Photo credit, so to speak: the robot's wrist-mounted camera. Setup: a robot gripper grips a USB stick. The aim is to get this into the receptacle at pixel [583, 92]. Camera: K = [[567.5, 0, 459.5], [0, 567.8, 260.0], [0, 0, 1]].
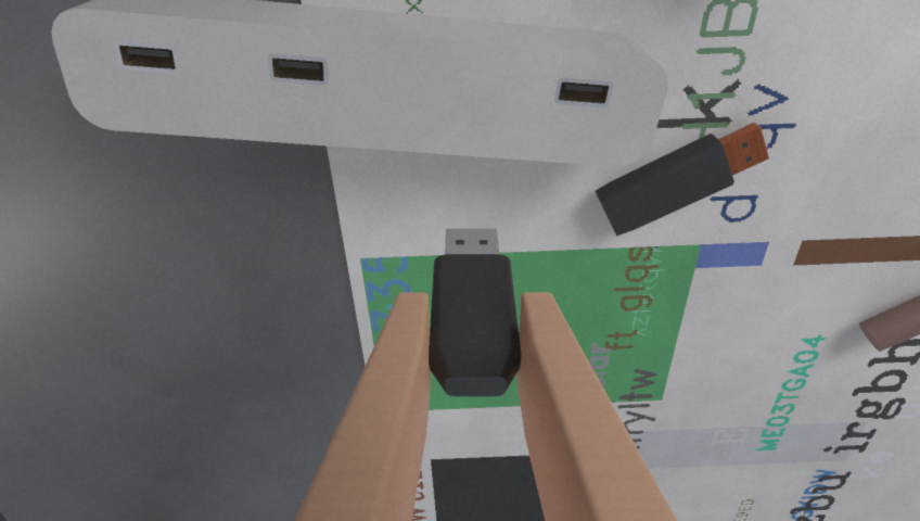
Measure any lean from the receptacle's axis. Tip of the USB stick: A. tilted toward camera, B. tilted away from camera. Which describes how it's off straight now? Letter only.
A
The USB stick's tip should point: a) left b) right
a
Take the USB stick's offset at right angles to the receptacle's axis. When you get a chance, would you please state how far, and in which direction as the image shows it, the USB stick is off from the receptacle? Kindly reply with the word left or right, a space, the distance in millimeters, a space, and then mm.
left 36 mm
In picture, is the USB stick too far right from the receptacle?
No
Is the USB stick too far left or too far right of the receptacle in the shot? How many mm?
Left, 36 mm
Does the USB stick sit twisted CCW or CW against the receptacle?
It sits twisted 5° CCW.
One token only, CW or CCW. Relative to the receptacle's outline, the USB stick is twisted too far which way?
CCW
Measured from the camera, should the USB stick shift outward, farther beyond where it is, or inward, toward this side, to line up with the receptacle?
Inward
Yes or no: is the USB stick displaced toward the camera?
No
